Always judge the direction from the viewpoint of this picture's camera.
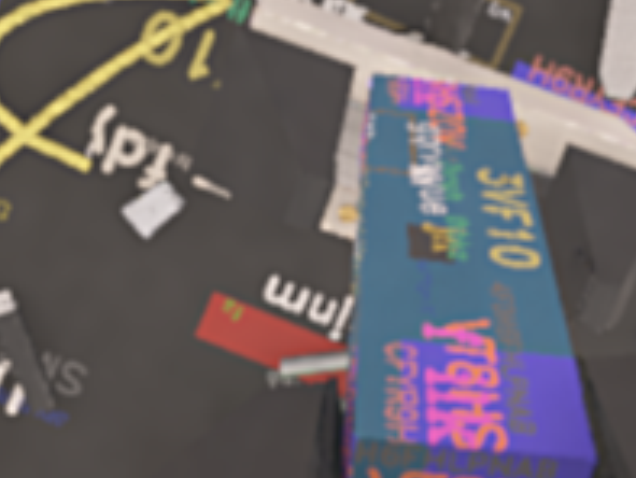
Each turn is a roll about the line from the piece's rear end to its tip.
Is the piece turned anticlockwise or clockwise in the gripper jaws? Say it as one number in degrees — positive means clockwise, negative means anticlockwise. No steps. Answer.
13
